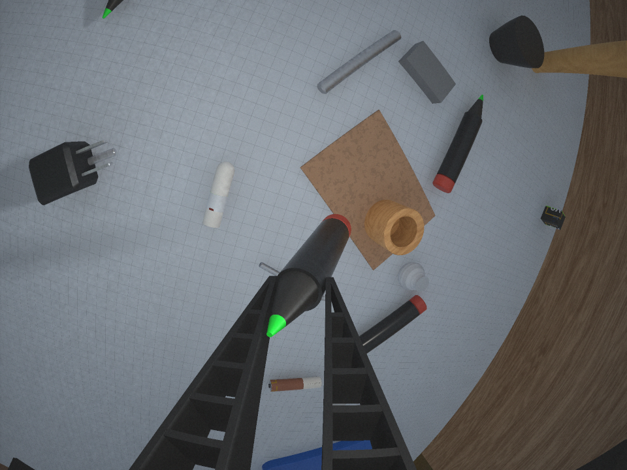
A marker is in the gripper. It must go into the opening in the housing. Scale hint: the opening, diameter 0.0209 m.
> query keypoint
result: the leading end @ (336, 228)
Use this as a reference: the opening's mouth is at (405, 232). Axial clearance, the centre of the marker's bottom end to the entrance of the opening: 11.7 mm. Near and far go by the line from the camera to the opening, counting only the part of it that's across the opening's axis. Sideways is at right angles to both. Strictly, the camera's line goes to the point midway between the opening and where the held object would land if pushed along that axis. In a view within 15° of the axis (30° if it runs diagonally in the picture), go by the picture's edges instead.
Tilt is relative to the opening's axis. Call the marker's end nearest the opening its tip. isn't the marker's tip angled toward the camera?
no
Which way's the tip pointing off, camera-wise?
Away from the camera.
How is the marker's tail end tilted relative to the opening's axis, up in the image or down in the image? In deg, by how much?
17° down
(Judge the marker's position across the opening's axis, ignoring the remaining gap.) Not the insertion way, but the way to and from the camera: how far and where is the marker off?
50.1 mm too close to the camera
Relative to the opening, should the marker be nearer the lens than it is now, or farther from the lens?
Farther
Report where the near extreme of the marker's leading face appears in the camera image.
(325, 219)
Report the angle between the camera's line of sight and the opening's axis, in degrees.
39
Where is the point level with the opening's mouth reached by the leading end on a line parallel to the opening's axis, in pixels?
(328, 222)
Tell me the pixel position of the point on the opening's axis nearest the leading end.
(415, 238)
